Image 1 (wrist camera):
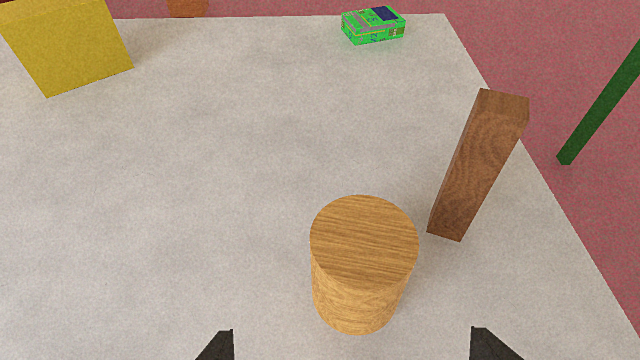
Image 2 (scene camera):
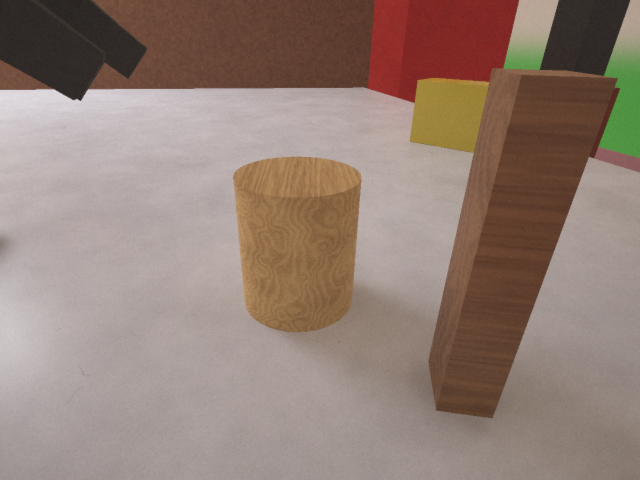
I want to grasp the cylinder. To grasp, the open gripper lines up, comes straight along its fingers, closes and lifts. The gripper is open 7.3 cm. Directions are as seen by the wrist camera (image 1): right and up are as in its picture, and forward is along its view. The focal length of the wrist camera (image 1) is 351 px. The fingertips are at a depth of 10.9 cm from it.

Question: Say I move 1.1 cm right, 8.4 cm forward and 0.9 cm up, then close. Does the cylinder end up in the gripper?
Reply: Yes

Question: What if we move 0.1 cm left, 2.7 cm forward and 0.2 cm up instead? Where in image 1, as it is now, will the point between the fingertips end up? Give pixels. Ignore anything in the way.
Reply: [342, 312]

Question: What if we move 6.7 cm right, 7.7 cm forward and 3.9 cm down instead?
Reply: [465, 355]
